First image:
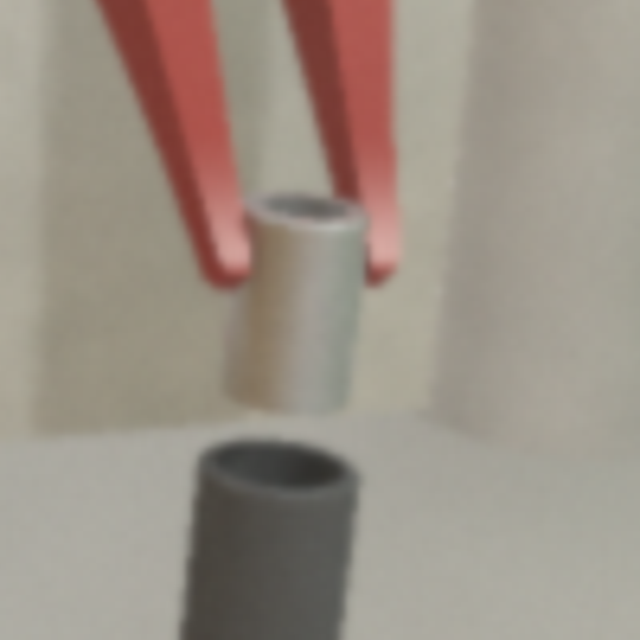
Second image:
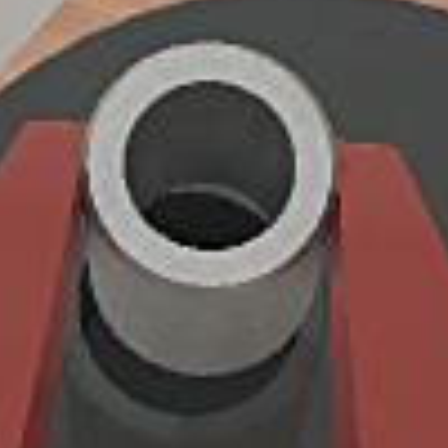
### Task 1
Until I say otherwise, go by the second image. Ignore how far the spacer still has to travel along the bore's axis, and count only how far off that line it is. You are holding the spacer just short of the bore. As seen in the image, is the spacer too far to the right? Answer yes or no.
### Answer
Yes
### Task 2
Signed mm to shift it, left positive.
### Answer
0.7 mm
